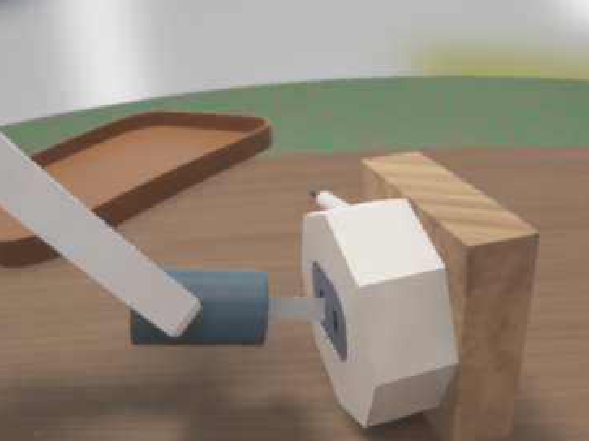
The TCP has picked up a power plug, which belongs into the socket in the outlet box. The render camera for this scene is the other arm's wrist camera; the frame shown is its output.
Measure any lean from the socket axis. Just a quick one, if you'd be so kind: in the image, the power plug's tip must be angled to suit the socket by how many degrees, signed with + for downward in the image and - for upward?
-14°
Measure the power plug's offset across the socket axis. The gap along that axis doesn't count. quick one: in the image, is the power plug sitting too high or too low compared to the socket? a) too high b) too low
a
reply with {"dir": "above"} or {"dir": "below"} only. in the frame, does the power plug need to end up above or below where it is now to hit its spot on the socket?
{"dir": "below"}
